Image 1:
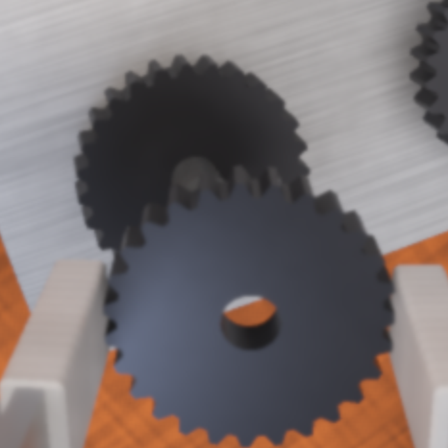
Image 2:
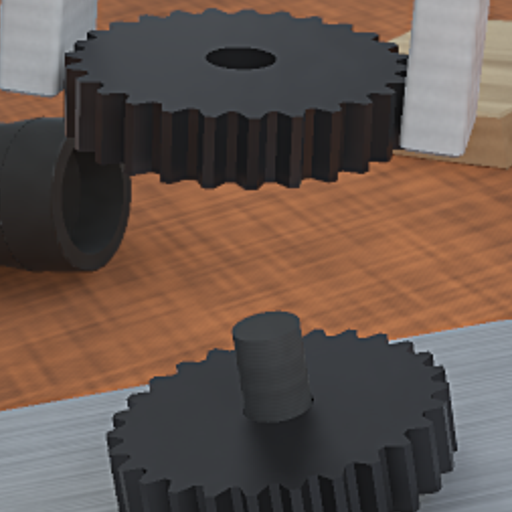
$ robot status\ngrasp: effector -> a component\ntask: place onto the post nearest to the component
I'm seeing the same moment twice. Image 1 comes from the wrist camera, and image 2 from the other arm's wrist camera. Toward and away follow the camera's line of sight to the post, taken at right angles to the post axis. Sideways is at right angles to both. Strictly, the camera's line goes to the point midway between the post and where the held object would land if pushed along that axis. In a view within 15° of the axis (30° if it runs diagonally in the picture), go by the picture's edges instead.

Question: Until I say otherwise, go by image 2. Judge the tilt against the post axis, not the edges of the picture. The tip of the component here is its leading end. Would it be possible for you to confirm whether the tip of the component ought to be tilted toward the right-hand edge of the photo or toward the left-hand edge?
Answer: It ought to be tilted toward the right-hand edge.
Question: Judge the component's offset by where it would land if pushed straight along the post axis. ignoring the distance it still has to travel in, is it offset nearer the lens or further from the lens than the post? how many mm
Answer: further from the lens, 8 mm
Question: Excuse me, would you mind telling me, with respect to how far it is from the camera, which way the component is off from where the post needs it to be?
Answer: Too far from the camera
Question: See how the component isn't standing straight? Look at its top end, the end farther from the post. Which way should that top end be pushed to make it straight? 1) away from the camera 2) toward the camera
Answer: 1
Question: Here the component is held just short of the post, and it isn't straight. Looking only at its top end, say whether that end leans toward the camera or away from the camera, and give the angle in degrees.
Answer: Toward the camera, 4°
